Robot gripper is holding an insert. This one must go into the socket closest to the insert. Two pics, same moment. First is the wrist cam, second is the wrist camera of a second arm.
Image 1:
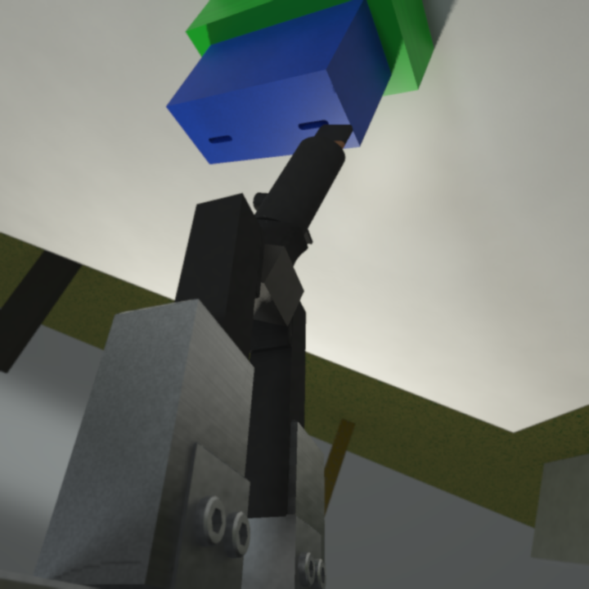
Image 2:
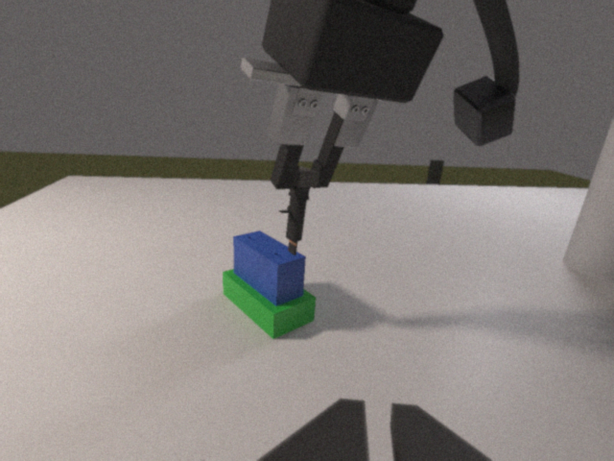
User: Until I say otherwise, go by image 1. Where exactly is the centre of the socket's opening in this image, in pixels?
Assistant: (313, 125)

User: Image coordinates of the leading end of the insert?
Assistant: (337, 127)

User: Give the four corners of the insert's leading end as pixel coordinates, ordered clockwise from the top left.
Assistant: (321, 124), (351, 124), (352, 130), (323, 130)

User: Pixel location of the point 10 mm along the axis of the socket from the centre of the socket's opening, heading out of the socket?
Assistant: (302, 146)

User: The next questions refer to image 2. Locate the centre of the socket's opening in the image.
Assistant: (279, 255)

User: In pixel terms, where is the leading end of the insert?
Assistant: (291, 253)

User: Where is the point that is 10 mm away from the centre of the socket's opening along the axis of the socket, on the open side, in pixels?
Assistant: (279, 244)

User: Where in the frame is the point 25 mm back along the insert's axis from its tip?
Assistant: (295, 222)

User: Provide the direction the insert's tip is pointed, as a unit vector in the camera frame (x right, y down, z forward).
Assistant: [-0.12, 0.94, 0.32]

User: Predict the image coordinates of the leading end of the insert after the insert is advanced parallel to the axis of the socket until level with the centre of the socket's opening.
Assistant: (291, 260)

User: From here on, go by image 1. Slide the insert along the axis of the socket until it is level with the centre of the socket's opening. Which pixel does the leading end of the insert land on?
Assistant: (344, 112)

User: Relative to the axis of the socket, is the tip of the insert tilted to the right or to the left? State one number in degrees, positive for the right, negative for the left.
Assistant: 4

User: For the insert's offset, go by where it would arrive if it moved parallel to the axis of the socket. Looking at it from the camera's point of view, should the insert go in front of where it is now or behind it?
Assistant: behind

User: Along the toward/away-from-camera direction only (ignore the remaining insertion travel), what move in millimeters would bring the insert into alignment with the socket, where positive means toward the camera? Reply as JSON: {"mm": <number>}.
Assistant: {"mm": -10.8}

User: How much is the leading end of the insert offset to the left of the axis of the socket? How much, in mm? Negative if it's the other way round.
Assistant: -6.9

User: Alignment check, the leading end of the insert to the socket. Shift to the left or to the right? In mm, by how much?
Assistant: Left, 6.9 mm

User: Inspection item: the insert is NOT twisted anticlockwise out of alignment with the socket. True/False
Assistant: True

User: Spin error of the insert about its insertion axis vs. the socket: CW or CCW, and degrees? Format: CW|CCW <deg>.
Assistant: CW 8

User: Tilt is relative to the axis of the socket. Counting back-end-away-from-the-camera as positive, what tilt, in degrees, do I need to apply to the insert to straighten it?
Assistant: 3 degrees

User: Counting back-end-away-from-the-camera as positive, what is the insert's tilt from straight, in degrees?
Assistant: -3 degrees

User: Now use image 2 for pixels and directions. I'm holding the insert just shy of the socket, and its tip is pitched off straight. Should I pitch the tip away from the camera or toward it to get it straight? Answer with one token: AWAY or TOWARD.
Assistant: AWAY

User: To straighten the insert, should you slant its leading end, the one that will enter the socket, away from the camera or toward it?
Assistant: away
